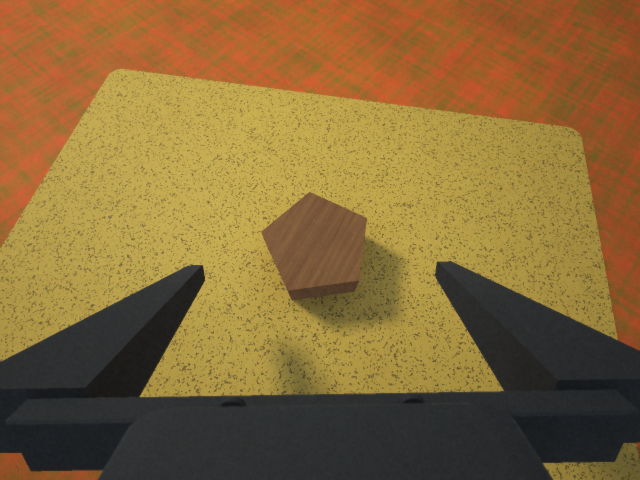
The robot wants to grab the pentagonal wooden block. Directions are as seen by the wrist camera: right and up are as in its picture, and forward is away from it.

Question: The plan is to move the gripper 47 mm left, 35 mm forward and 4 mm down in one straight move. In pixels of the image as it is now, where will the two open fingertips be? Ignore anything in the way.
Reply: [138, 273] and [322, 270]

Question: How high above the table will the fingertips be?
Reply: 1 mm

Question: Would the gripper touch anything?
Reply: Yes

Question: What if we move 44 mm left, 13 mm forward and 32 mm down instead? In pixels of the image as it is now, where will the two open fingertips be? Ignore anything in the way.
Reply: [119, 337] and [330, 334]

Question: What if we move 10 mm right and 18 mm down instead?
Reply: [228, 316] and [459, 312]

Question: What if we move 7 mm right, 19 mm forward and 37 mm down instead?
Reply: [233, 345] and [436, 342]
